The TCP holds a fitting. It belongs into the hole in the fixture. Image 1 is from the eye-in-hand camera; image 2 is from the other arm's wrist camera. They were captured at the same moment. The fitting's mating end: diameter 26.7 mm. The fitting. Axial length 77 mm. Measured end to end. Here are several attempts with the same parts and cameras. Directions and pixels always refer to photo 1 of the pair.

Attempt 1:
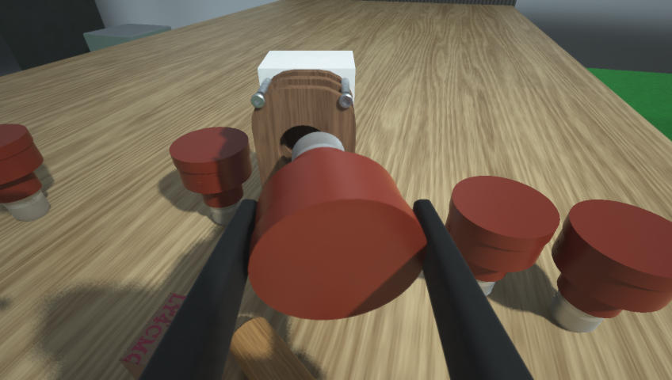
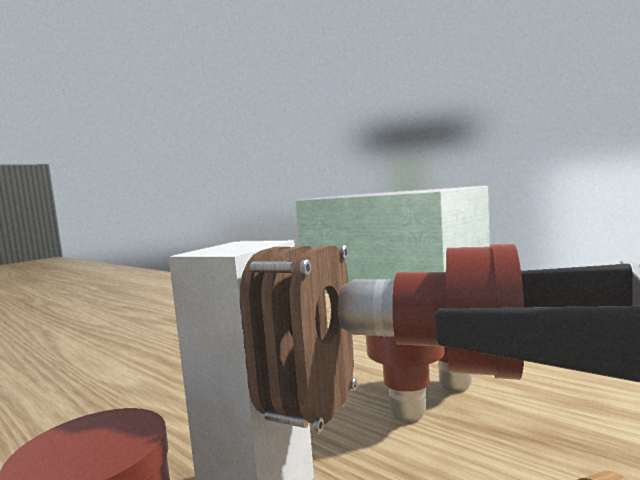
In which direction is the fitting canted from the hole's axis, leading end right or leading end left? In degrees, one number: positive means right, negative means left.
-8
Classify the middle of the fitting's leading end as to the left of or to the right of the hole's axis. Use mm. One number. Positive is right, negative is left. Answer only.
6.7
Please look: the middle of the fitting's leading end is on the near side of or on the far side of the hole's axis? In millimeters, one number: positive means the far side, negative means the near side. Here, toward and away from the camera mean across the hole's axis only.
-3.4
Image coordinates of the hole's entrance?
[304, 149]
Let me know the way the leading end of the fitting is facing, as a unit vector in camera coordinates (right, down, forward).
[-0.14, -0.59, 0.79]

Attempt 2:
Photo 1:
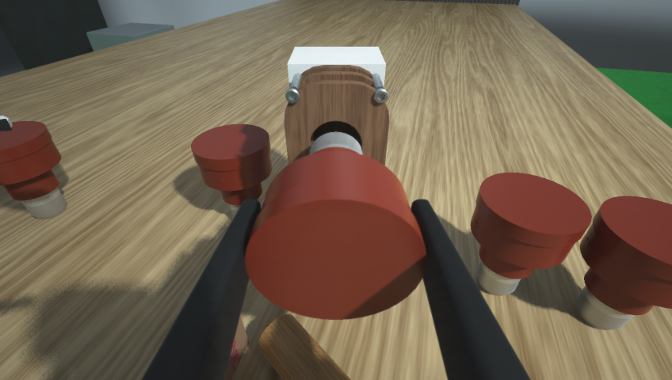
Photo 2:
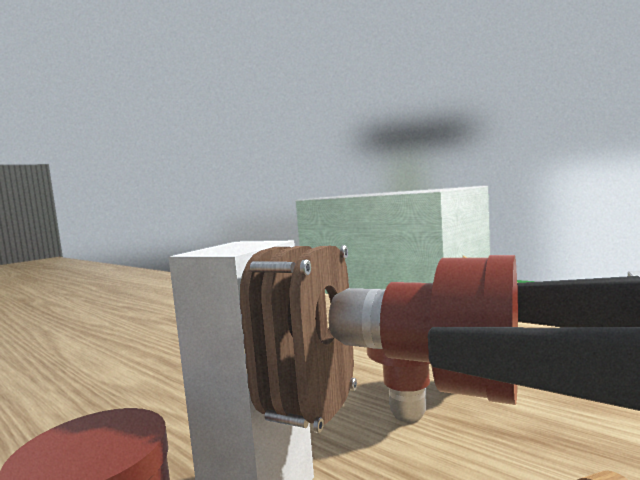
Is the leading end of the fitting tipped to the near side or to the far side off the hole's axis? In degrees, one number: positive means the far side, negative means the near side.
0
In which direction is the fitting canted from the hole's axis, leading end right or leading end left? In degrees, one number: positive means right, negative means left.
0
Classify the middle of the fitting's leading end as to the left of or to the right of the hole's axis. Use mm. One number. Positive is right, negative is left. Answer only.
0.1
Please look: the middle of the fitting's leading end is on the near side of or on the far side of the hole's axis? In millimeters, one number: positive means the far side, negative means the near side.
0.2
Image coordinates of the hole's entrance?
[335, 145]
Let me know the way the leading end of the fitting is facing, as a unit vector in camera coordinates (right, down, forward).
[0.00, -0.60, 0.80]

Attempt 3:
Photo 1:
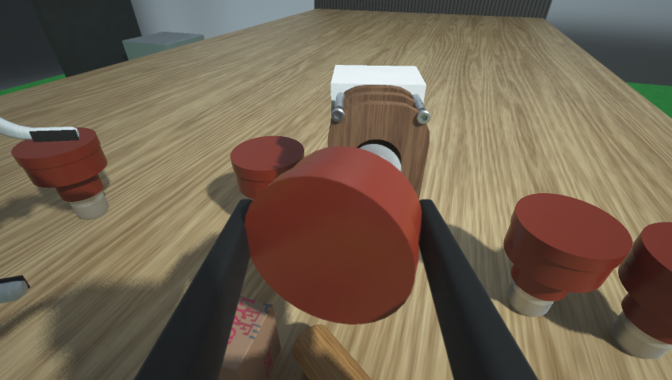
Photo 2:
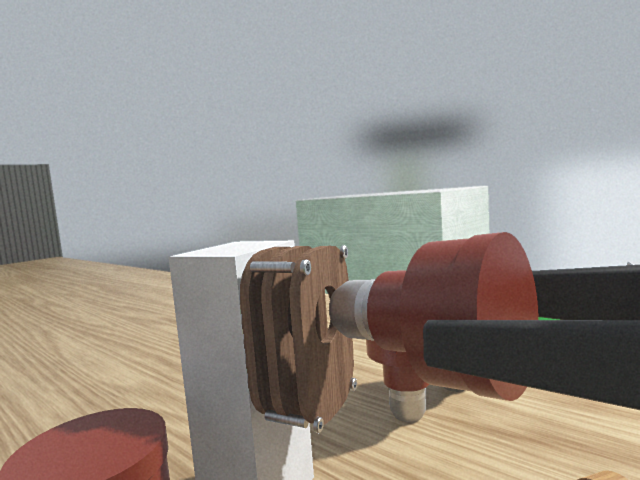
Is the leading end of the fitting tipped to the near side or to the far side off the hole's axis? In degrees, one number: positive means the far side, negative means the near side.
8
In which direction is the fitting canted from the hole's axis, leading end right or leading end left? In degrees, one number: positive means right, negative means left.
15
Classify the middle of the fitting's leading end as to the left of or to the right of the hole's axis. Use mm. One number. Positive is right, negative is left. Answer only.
1.0
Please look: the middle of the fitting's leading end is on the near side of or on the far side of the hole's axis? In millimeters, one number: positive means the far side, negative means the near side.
-3.2
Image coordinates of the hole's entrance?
[375, 162]
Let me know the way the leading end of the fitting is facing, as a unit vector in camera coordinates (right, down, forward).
[0.33, -0.45, 0.83]

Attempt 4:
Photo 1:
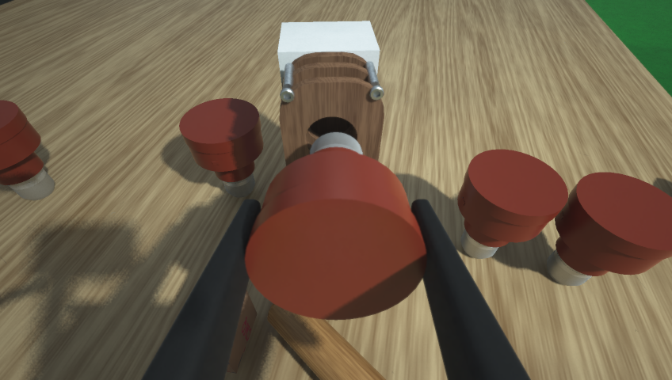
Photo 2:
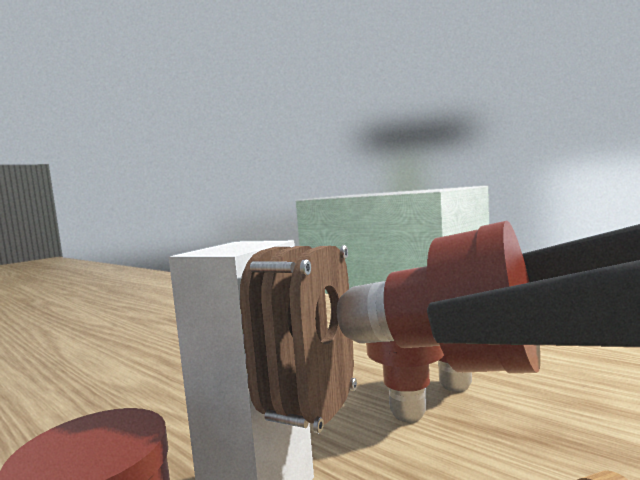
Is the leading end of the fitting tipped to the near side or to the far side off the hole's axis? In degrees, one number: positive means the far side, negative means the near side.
11
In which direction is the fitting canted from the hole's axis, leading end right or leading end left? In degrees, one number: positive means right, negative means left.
3
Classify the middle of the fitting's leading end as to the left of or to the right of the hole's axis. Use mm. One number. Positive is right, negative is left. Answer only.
1.9
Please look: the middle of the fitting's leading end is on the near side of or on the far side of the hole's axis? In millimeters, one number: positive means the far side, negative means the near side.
0.7
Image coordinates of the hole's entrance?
[331, 138]
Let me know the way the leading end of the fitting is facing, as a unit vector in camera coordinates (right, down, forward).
[0.00, -0.59, 0.81]

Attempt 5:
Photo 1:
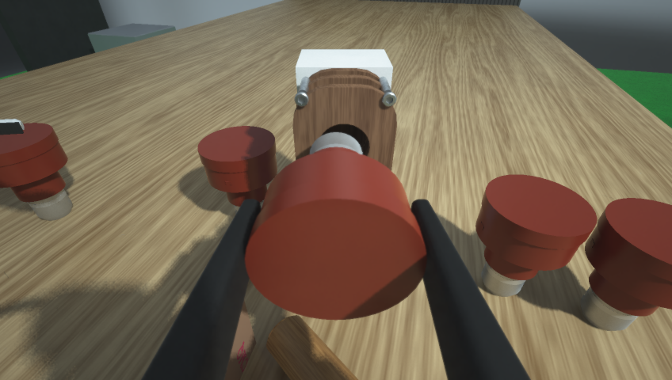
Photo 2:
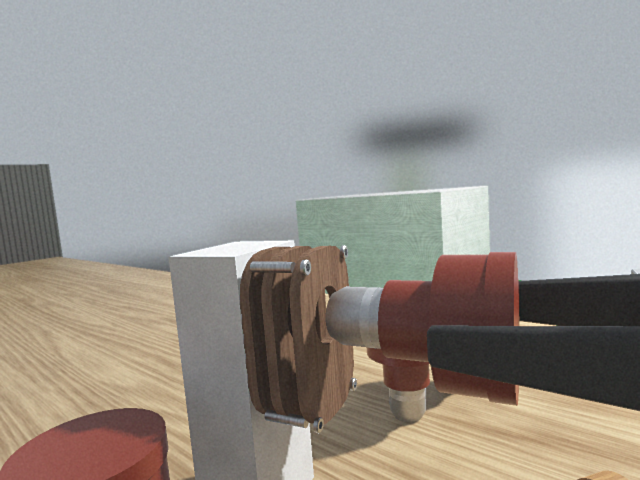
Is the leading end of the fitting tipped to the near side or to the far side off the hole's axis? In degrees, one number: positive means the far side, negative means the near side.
0
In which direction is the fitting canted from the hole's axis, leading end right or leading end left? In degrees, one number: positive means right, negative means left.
0
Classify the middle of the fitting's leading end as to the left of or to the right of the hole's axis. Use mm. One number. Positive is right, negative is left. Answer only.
-4.0
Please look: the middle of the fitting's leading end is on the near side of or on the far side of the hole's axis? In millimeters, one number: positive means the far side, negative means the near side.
-1.6
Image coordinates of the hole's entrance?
[343, 148]
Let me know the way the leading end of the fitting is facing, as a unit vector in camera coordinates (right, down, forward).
[0.00, -0.59, 0.81]
